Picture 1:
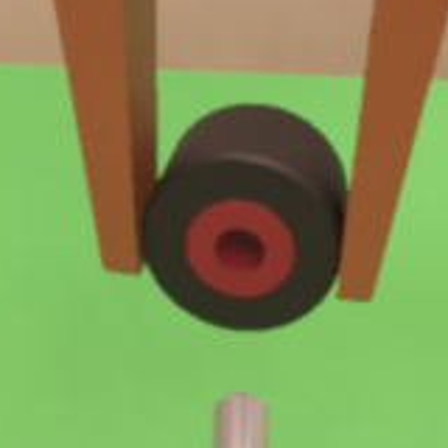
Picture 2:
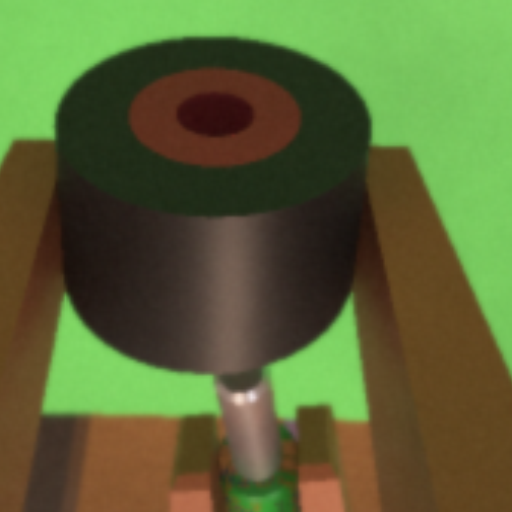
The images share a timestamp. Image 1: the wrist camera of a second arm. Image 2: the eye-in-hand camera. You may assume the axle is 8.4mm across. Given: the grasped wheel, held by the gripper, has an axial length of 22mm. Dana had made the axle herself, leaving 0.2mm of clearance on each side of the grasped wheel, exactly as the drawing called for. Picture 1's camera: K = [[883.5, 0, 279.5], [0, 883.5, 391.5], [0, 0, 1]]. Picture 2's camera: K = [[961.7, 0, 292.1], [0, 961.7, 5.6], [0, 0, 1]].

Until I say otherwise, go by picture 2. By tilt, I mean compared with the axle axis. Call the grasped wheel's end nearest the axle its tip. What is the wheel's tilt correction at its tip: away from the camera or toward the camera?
The tip needs 14° away from the camera.
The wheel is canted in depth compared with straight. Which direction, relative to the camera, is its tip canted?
Toward the camera
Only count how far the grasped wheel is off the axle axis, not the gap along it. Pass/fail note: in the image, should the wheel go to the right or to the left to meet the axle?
To the right
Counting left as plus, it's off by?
1.1 mm
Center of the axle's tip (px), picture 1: [241, 404]
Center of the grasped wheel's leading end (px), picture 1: [239, 251]
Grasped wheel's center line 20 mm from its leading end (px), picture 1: [255, 197]
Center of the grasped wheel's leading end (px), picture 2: [210, 264]
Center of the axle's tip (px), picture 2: [241, 371]
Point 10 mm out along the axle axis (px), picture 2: [234, 338]
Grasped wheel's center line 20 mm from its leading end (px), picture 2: [215, 128]
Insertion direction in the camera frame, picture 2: [0.05, 0.72, 0.69]
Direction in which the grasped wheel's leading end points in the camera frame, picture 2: [-0.06, 0.88, 0.46]
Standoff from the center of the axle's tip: 30.7 mm
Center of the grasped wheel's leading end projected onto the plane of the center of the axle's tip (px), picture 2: [234, 378]
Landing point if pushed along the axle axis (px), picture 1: [234, 400]
